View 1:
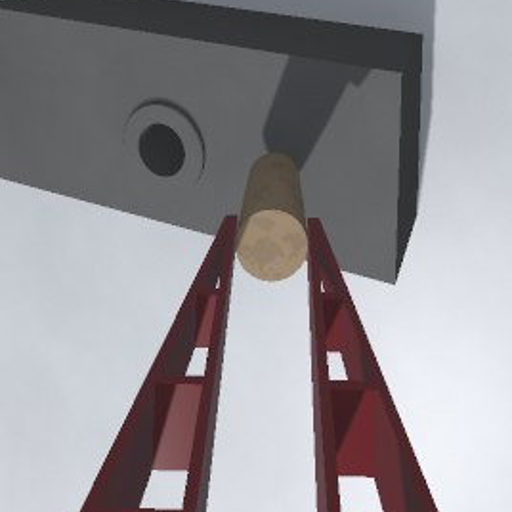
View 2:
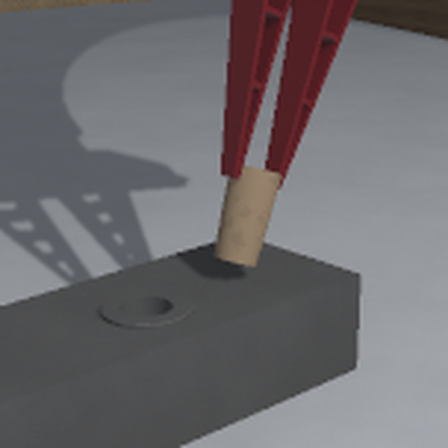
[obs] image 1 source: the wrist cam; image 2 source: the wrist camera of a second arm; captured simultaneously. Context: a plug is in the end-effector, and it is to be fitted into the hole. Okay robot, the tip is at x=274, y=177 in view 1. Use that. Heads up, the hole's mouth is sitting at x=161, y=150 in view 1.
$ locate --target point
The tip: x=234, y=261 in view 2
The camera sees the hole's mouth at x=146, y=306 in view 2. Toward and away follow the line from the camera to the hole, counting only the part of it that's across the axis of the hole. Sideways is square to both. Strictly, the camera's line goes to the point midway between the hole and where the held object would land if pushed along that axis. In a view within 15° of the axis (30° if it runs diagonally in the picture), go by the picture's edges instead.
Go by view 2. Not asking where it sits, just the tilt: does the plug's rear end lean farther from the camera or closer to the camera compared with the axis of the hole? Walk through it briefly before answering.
If it were straight, the plug would be seen about 71° from end-on
It's seen about 87° from end-on
Its rear end leans 87 - 71 = 16° farther from the camera, so its tip points closer to the camera
Answer: Farther
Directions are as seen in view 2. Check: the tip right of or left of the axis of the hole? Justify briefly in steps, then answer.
Tip at x=234, y=261, hole at x=146, y=306
Gap along the axis ≈ 4.1 mm
Pushed straight in, it lands at x=234, y=274
Its miss has a component of 89.0 px right
Scale that way ≈ 3.44 px/mm
Offset = 89.0 / 3.44 = 25.9 mm
Answer: Right
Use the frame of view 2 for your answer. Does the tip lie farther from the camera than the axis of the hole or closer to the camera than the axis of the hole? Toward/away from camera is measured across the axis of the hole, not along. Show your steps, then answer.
View 2: tip at x=234, y=261, hole at x=146, y=306
View 1: tip at x=274, y=177, hole at x=161, y=150
Let g be the gap along the axis, d the offset away from view 2's camera, and s the offset to the right in view 2
s ≈ 25.9 mm
In view 2 it looks 12.5 mm out along the axis: 0.93 g + 0.37 d - 0.02 s = 12.5
In view 1 it looks -17.7 mm out along the axis: 0.64 g - 0.76 d - 0.06 s = -17.7
Solving: g = 4.2 mm, d = 24.7 mm
Answer: Farther
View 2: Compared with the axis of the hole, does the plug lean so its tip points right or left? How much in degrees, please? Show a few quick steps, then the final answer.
Tip at x=234, y=261
20 mm back along its center line: x=250, y=196
If it were straight, that would be at x=234, y=196
The difference has a component of 16.5 px right
At about 3.36 px/mm, that's 16.5 / 3.36 = 4.9 mm
Its rear end leans asin(4.9 / 20) = 14° that way, so its tip points left
Answer: Left, 14°
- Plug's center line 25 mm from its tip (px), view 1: x=271, y=236
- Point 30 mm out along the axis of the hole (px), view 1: x=95, y=208
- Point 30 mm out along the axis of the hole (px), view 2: x=142, y=202
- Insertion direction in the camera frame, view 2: [0.03, 0.92, 0.39]
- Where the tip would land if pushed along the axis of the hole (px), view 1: x=279, y=170
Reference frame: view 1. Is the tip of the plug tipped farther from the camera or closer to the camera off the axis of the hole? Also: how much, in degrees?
Farther, 15°
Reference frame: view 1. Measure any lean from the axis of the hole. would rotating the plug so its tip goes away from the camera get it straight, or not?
no
